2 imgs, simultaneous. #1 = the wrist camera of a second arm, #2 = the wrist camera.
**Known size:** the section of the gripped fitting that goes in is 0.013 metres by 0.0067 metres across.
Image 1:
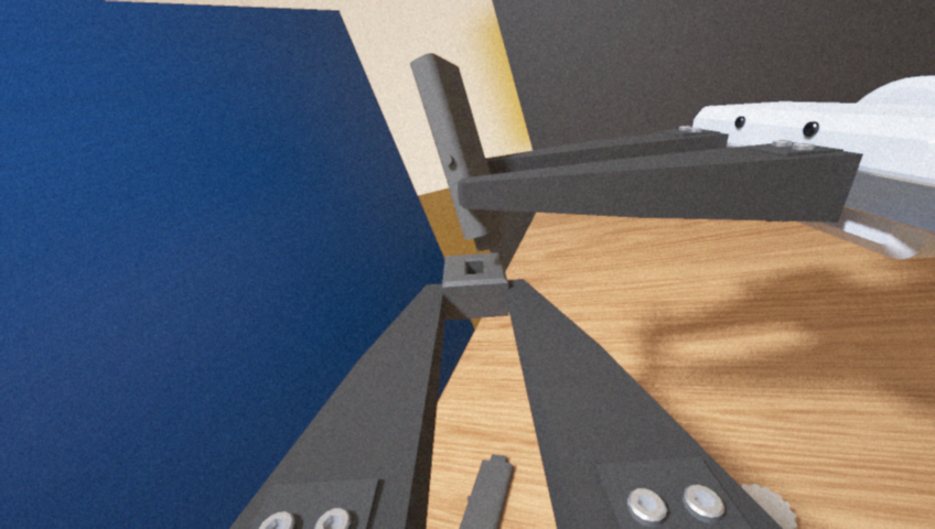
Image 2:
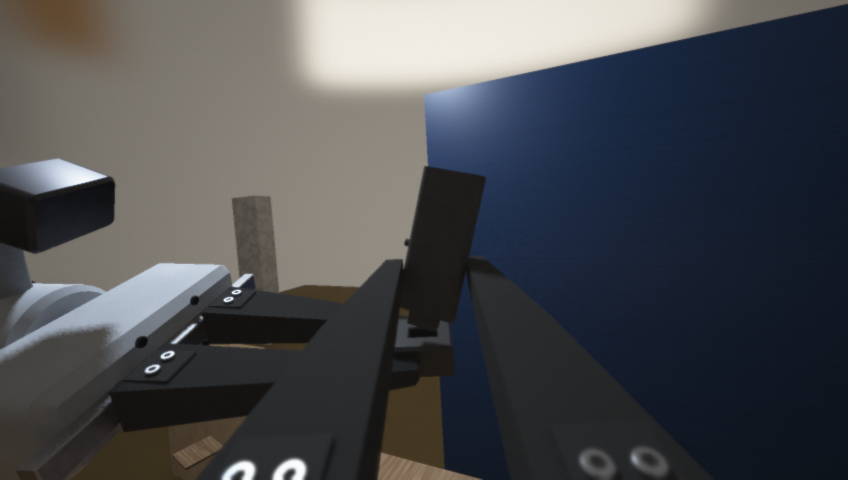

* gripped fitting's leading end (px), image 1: (490, 246)
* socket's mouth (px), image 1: (475, 266)
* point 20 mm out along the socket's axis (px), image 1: (472, 218)
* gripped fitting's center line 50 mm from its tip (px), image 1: (451, 118)
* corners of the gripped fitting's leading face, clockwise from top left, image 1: (478, 251), (488, 244), (502, 241), (493, 248)
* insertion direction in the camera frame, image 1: [0.06, 0.90, 0.42]
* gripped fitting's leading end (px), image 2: (422, 325)
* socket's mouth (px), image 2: (423, 331)
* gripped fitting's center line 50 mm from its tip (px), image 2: (445, 215)
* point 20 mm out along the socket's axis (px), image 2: (420, 294)
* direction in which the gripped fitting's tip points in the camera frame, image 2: [-0.20, 0.97, 0.11]
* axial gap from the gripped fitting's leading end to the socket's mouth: 7.9 mm
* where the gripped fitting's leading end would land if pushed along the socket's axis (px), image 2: (423, 340)
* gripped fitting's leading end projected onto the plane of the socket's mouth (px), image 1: (491, 264)

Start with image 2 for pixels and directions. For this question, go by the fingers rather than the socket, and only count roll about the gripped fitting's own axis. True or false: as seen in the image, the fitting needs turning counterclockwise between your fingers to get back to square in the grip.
True

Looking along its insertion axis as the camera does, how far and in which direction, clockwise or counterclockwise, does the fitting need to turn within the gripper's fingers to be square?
It needs to turn 19° counterclockwise in the fingers.

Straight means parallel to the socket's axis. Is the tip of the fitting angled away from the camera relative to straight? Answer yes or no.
no

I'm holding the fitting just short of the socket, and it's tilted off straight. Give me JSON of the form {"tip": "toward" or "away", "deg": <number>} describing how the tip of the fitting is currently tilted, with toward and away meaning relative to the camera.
{"tip": "toward", "deg": 13}

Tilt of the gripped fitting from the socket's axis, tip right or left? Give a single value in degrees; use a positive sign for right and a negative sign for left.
-15

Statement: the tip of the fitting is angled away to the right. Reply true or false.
false

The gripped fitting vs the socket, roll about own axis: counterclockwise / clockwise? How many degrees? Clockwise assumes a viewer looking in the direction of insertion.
clockwise, 20°

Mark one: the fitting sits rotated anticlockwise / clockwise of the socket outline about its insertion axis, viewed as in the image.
clockwise

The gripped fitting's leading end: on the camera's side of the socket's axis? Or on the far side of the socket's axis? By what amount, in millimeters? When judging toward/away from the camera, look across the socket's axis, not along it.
camera's side, 6.6 mm

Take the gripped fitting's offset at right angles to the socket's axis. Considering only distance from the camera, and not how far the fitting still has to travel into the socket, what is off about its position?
It is too close to the camera

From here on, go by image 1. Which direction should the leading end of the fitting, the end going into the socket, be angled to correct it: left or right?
left

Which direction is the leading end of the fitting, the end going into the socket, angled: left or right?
right

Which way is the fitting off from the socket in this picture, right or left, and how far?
Right, 6.6 mm
